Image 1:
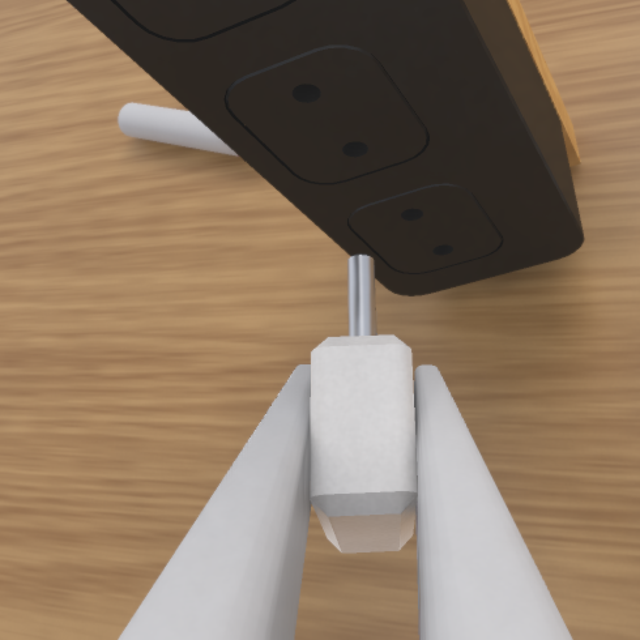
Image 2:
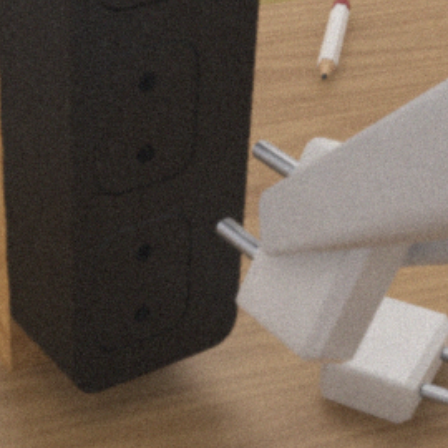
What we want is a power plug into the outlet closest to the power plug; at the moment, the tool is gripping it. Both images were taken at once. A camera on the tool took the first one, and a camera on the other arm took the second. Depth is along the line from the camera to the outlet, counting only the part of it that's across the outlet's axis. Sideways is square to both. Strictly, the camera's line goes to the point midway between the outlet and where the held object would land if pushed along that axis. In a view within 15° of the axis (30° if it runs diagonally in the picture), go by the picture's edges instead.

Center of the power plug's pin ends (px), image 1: (362, 284)
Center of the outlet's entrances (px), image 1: (332, 122)
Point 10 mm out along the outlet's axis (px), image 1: (334, 167)
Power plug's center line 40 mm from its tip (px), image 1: (367, 522)
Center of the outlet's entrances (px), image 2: (146, 118)
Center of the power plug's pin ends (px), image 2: (241, 187)
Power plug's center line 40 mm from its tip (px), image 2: (366, 277)
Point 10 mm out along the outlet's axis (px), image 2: (171, 134)
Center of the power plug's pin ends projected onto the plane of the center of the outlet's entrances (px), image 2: (154, 131)
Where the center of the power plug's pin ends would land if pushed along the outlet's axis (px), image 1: (352, 130)
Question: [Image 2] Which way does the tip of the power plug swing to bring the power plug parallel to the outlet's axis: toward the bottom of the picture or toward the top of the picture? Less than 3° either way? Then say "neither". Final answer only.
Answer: neither
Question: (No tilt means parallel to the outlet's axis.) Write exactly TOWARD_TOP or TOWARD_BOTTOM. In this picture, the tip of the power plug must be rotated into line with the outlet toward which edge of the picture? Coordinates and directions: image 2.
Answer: TOWARD_BOTTOM
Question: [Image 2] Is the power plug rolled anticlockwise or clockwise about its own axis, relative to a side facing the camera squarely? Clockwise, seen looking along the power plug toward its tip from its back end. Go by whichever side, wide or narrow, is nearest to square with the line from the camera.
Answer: Anticlockwise
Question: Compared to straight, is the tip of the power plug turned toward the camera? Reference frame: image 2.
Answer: No
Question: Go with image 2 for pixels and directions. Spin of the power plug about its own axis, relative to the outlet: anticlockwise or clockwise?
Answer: Clockwise
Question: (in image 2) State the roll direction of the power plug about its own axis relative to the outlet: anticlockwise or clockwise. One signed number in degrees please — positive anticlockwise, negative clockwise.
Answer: -25
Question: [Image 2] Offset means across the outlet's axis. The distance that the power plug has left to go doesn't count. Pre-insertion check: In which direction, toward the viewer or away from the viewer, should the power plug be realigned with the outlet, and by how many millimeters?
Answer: Toward the viewer, 4.2 mm
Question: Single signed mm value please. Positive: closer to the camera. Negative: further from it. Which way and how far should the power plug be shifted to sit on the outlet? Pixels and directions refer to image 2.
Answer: 4.2
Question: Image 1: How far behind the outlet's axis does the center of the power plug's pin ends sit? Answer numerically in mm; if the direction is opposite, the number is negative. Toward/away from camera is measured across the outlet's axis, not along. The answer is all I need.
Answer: 2.5
